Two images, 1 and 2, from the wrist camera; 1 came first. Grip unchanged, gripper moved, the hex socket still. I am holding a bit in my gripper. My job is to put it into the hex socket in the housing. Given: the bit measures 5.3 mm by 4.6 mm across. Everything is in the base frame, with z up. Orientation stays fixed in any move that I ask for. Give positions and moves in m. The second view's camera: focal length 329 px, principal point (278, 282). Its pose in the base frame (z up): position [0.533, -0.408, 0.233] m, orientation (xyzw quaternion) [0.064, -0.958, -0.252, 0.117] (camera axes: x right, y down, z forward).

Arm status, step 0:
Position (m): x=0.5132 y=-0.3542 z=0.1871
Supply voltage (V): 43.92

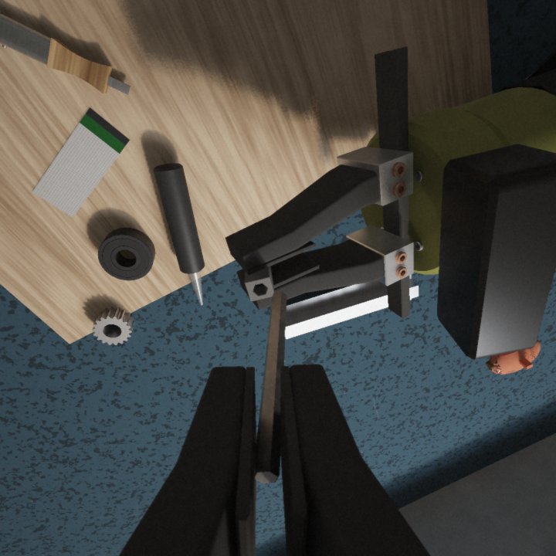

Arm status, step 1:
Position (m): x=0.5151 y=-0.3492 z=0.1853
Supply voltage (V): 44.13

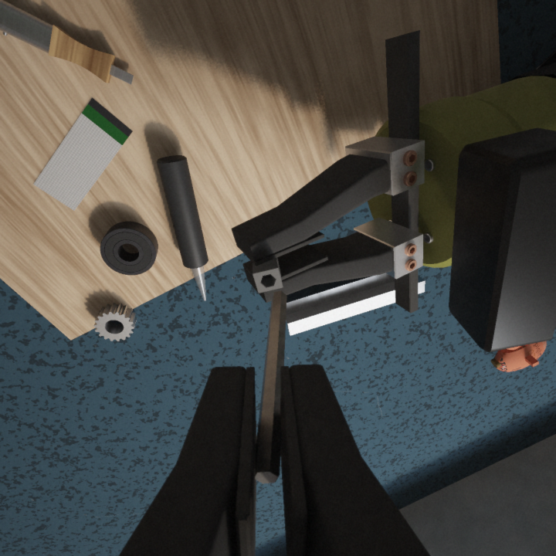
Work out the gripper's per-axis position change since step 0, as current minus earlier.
x=0.0019 y=0.0050 z=-0.0018
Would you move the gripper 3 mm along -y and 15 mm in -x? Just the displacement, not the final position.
x=-0.0150 y=-0.0030 z=0.0000
